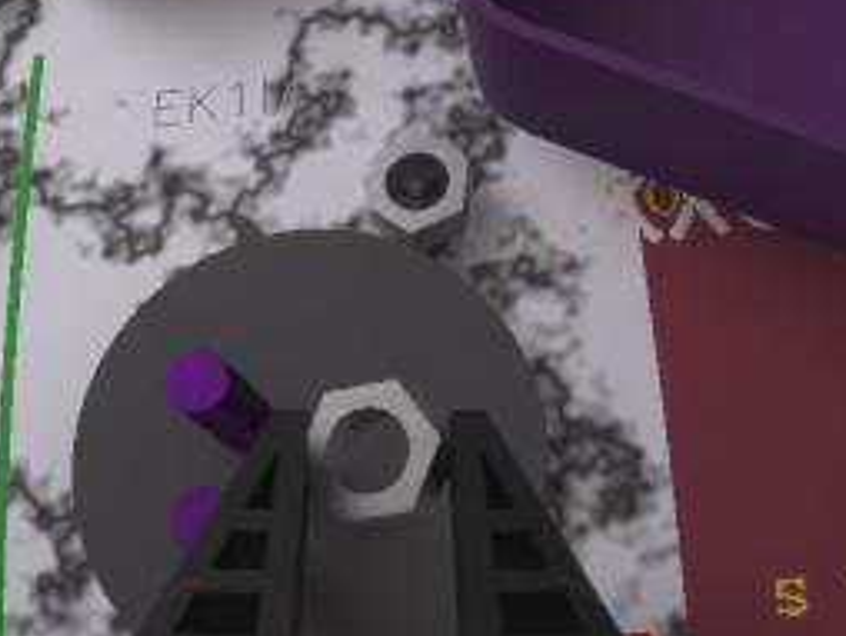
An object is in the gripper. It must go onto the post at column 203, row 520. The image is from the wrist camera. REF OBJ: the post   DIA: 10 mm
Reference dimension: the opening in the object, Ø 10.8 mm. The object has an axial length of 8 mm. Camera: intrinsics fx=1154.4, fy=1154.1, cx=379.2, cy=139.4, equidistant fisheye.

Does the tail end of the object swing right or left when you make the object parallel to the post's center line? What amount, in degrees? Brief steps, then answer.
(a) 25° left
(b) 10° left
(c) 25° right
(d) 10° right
Leading end at [390, 459]
10 mm back along its center line: [362, 449]
If it were straight, that would be at [376, 442]
The difference has a component of 14.4 px left
At about 8.36 px/mm, that's 14.4 / 8.36 = 1.7 mm
Its tail end leans asin(1.7 / 10) = 10° that way, so its leading end points right
=> d
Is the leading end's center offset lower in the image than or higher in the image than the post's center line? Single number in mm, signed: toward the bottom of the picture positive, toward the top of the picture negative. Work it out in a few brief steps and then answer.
Leading end at [390, 459], post at [203, 520]
Gap along the axis ≈ 5.3 mm
Pushed straight on, it lands at [396, 467]
Its miss has a component of 50.6 px toward the top of the picture
Scale that way ≈ 7.38 px/mm
Offset = 50.6 / 7.38 = 6.9 mm
=> -6.9
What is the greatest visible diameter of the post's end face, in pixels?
70 px
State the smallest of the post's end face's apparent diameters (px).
67 px
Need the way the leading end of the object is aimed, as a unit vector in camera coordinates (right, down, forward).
[0.34, 0.37, 0.87]
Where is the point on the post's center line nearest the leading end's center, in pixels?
[190, 514]
